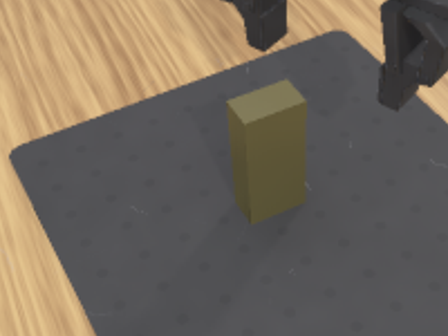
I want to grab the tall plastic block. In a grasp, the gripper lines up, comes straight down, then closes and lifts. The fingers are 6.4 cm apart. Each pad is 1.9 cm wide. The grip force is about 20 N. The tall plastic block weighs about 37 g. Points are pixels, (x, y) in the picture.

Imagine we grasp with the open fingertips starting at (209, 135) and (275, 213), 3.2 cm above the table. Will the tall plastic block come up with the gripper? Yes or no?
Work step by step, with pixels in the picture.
Way in: clear.
The fingers overlap it by 3.7 cm from their tips.
Width at the pads: 1.8 cm
Once gripped, the pads press on it head-on.
Weight: about 37 g
Center of mass: (268, 154), 1.4 cm horizontally from the middle of where it's gripped
The pads can hold that.
Answer: Yes
